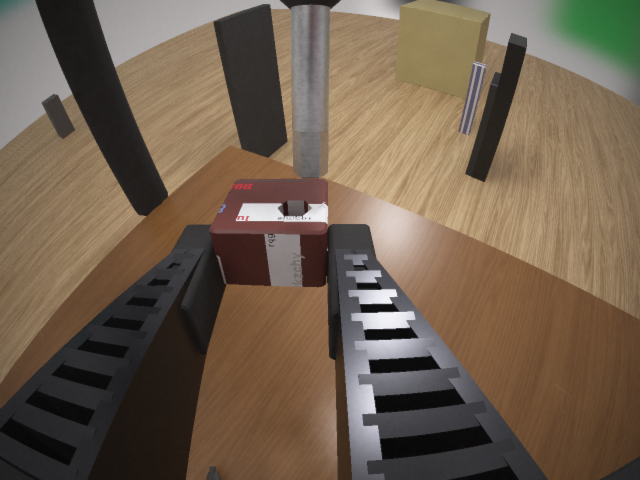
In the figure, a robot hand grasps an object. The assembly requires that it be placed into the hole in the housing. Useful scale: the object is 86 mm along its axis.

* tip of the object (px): (310, 174)
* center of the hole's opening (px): (294, 208)
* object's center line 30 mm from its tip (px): (310, 30)
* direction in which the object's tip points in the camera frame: [0.00, 0.86, 0.51]
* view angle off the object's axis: 71 degrees
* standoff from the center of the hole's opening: 9 mm
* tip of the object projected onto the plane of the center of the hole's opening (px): (311, 210)
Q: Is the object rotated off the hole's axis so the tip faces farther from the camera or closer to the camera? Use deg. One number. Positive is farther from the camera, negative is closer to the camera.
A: -6
